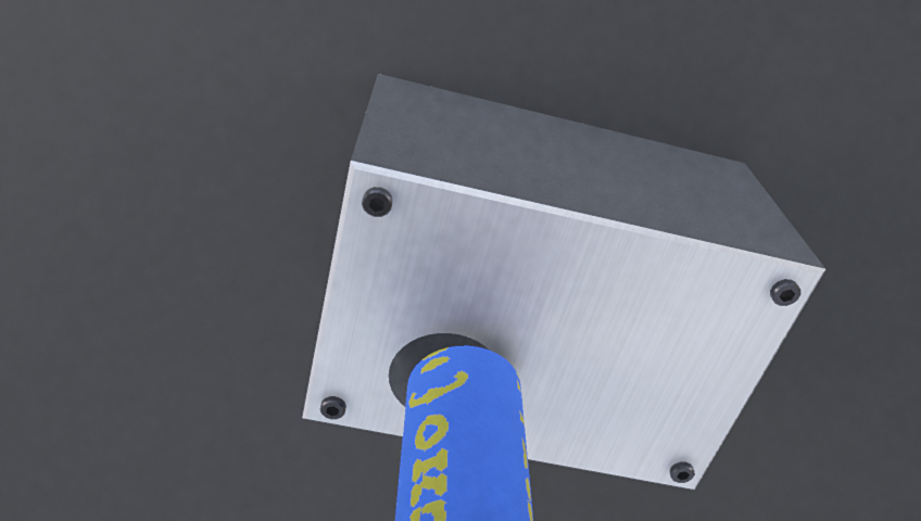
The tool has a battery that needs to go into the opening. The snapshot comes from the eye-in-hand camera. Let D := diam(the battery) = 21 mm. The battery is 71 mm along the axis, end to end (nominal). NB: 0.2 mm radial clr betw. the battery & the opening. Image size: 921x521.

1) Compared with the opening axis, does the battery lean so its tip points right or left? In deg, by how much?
0.0°

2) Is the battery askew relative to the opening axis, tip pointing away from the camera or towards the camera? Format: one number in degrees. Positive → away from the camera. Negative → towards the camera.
-1.4

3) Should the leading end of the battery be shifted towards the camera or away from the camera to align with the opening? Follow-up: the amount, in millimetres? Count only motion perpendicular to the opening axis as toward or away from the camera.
0.5 mm away

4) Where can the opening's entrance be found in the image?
x=445, y=378

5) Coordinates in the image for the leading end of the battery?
x=464, y=388

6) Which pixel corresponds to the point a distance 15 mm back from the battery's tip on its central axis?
x=464, y=449

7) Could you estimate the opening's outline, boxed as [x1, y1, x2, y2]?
[388, 333, 501, 419]

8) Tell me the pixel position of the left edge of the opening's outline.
x=388, y=377

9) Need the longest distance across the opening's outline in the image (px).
113

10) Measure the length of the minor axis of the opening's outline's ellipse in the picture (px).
87

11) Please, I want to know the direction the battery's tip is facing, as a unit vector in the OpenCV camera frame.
[0.00, -0.55, 0.84]

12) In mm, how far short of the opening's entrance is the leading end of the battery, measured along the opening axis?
3.4 mm

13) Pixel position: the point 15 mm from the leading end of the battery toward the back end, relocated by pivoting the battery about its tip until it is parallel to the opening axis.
x=464, y=447

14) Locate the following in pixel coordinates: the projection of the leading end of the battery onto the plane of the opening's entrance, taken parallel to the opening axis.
x=464, y=376
